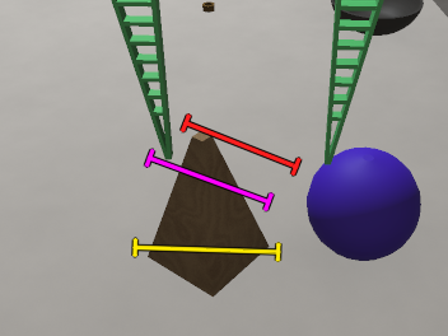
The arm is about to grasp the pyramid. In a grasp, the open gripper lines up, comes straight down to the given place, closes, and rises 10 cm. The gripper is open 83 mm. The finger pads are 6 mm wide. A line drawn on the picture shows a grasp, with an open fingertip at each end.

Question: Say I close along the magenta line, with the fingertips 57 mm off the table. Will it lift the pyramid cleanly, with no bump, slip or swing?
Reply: Yes.
